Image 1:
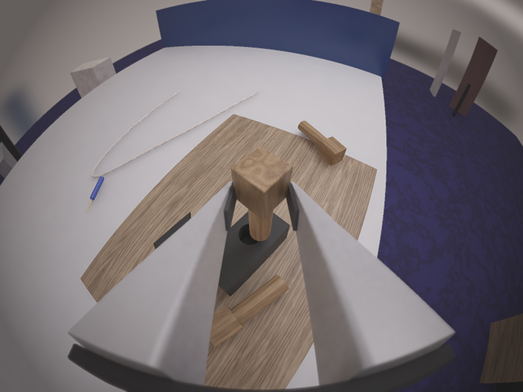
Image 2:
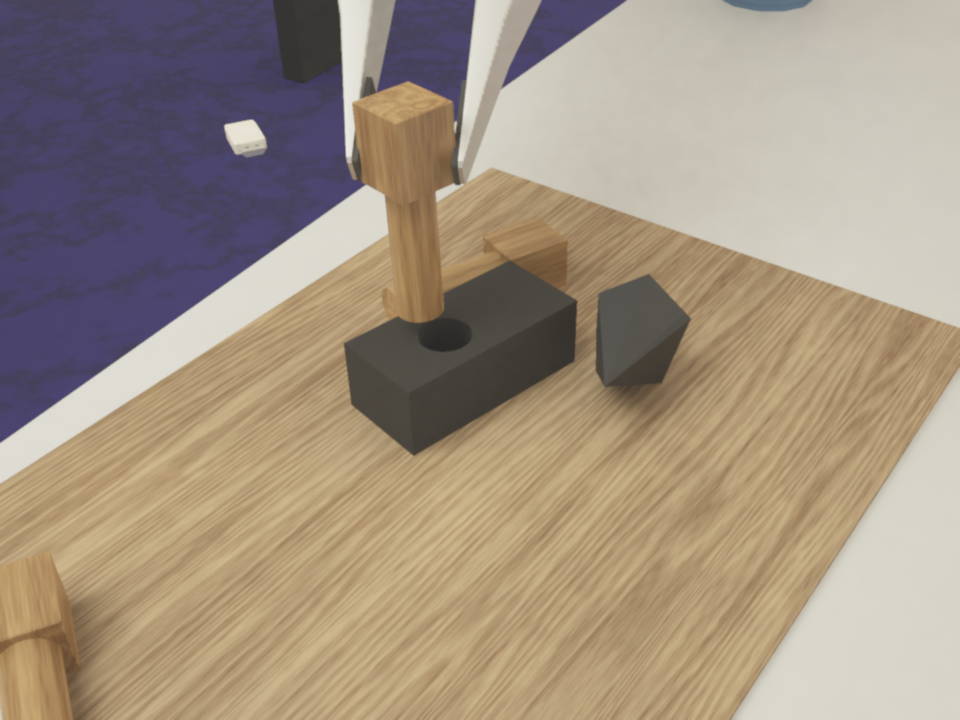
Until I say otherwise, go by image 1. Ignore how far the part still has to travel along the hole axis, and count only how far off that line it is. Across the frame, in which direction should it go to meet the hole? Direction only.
left

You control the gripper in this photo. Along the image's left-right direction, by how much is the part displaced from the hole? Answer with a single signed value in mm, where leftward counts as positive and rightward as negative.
-9.9 mm

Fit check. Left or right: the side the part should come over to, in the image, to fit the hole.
Left

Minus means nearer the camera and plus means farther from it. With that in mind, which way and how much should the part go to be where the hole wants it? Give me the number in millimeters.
+3.1 mm

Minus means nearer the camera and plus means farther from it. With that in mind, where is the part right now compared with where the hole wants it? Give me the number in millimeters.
-3.1 mm
